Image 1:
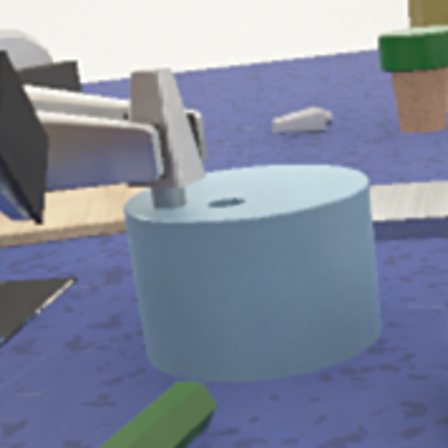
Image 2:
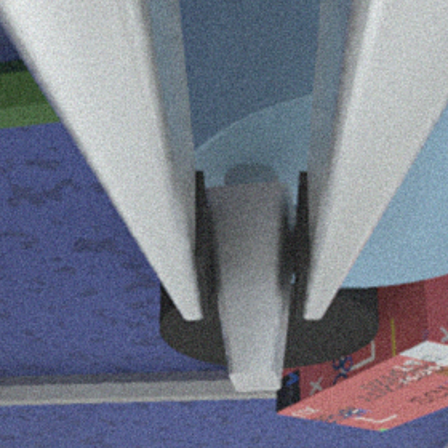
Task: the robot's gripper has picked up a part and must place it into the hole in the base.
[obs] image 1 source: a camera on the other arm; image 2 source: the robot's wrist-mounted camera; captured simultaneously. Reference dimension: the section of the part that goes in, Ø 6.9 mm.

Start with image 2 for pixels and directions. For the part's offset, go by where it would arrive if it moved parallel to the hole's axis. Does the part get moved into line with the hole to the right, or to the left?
right

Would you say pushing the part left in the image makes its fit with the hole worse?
Yes

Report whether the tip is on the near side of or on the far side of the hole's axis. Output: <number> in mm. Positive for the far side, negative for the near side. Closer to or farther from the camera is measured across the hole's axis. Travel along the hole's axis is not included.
-10.9

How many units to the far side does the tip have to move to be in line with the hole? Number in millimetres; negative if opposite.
10.9

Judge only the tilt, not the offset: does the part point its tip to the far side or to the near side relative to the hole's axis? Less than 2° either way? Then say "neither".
neither
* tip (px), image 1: (170, 205)
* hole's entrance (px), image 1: (226, 202)
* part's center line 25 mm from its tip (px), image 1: (152, 82)
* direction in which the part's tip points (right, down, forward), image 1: [0.09, 0.94, 0.33]
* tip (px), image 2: (250, 177)
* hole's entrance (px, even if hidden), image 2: (285, 217)
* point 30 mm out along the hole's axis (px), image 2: (289, 426)
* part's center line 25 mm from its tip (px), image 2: (254, 362)
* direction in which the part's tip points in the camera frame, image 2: [-0.03, -0.96, 0.29]
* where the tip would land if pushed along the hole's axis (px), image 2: (250, 176)
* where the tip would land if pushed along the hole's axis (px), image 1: (170, 206)
